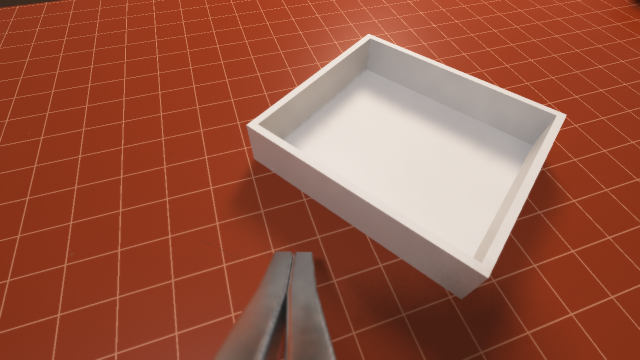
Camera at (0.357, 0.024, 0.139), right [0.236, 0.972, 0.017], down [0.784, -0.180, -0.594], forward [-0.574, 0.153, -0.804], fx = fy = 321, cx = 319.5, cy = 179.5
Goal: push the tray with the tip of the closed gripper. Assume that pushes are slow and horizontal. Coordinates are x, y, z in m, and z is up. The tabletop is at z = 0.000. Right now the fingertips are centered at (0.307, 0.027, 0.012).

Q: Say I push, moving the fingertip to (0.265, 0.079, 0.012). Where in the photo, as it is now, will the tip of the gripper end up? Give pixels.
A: (378, 166)

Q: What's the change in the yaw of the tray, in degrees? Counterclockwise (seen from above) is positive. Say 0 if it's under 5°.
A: 0

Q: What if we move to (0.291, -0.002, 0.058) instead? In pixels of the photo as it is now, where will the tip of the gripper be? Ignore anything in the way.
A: (182, 184)

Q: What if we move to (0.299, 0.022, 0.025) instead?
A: (273, 238)

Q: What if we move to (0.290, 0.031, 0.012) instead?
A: (295, 229)

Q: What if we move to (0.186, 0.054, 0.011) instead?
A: (298, 80)

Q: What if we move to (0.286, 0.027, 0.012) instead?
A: (284, 223)
